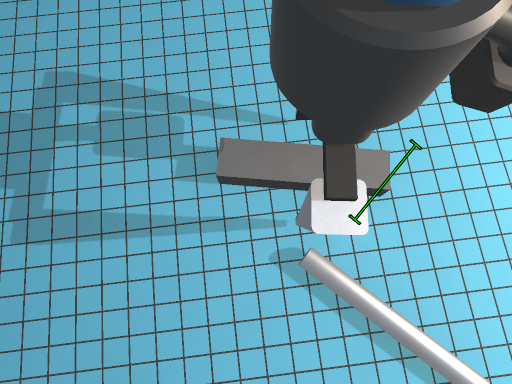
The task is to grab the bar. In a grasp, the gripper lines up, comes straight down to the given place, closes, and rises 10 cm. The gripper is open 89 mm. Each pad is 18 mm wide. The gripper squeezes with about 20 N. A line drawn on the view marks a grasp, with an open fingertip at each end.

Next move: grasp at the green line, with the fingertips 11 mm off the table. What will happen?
It slips out as the fingers close.
